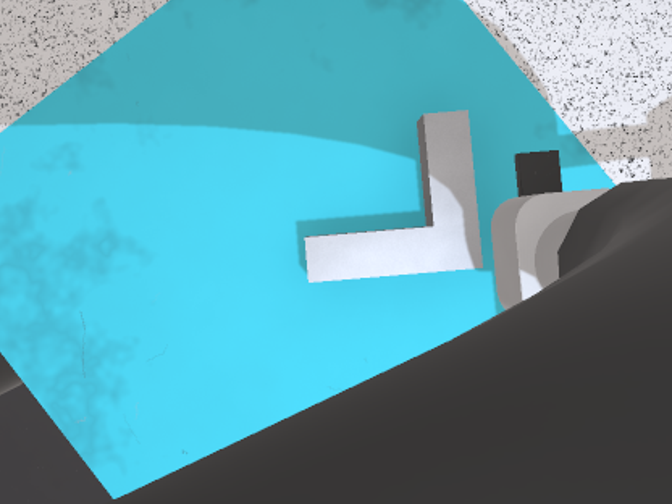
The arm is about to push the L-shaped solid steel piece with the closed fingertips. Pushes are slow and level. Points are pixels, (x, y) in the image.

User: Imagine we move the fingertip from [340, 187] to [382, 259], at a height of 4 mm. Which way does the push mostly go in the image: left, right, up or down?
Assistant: down

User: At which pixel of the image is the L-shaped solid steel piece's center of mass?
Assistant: [413, 219]

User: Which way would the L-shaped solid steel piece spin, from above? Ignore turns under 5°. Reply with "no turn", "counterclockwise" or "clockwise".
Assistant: counterclockwise
